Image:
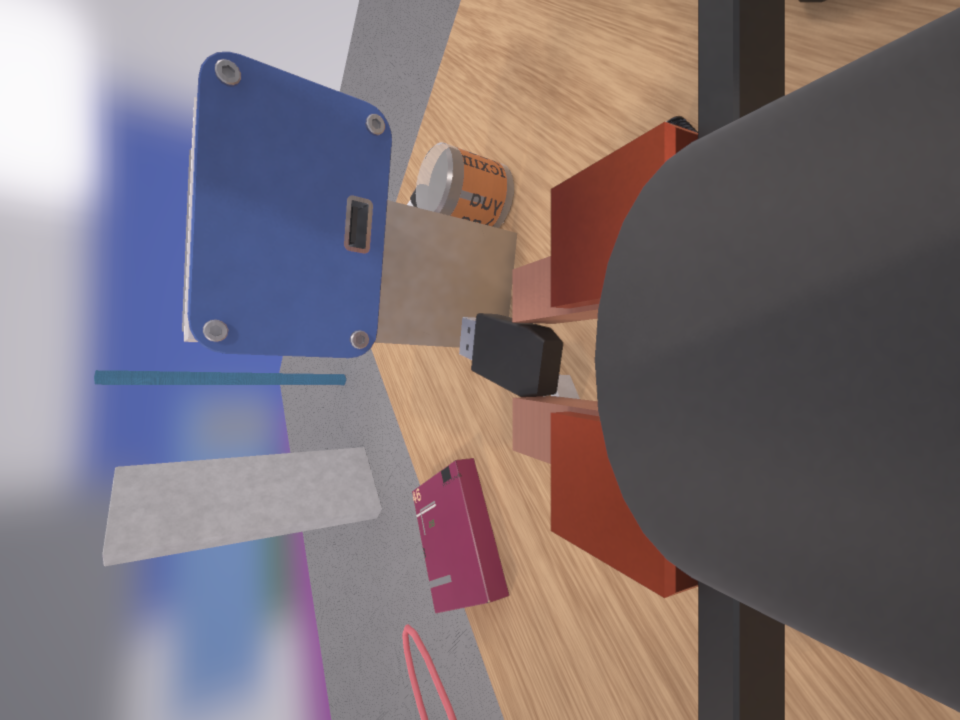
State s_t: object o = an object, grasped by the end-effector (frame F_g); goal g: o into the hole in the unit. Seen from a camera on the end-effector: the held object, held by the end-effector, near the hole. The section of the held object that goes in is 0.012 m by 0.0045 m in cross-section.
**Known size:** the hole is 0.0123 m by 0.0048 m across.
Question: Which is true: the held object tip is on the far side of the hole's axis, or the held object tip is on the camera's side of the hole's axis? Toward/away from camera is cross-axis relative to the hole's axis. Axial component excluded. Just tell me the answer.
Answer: Far side
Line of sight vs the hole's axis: 21 degrees
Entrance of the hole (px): (358, 224)

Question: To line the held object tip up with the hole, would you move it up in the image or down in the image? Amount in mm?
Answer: 33.6 mm up

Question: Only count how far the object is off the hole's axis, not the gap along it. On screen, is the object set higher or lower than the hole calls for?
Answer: lower
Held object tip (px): (466, 335)
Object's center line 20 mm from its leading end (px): (497, 347)
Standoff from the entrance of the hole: 2.4 mm

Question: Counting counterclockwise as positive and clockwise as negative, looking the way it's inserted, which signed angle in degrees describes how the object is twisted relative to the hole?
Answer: 3°

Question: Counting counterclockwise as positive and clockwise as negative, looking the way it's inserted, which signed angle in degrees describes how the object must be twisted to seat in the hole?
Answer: -3°
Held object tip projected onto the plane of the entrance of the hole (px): (462, 335)

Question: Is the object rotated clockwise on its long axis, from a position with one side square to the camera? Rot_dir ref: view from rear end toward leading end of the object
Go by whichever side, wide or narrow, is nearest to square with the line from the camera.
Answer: No

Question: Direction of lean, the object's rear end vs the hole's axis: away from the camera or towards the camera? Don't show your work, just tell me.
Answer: Towards

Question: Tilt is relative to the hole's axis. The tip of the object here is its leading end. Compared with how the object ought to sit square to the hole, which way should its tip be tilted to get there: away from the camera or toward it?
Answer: Toward it
